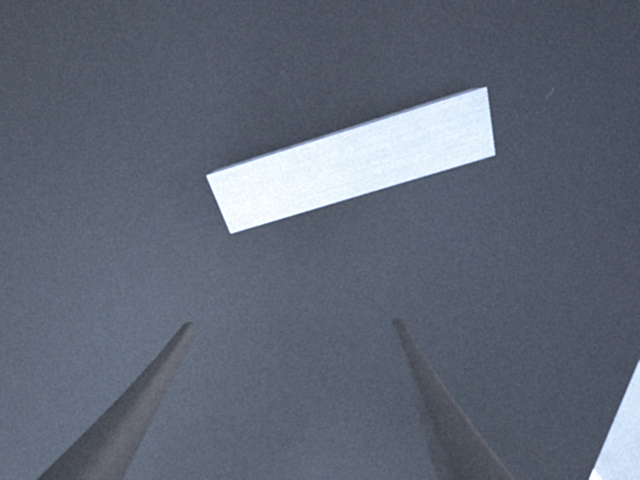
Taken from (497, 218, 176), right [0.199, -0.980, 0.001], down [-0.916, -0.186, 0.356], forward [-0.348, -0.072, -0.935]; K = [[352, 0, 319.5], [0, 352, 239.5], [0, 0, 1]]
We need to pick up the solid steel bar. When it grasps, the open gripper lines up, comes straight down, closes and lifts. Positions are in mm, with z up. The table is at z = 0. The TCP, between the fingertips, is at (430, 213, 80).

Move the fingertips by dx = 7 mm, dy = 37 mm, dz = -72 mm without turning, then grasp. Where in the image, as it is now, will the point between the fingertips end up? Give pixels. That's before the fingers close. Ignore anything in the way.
(232, 217)

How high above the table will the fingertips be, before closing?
8 mm

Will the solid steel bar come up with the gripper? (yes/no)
no

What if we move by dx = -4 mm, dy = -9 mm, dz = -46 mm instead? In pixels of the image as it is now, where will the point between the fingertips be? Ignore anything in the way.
(317, 275)

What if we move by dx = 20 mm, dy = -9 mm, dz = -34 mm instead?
(330, 237)

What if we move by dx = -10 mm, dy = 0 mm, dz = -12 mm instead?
(290, 330)

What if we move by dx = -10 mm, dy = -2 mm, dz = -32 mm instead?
(298, 301)

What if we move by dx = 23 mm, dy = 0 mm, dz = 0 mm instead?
(306, 260)

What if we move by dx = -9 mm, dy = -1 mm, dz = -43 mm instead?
(299, 287)

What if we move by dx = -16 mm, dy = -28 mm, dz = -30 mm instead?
(357, 327)
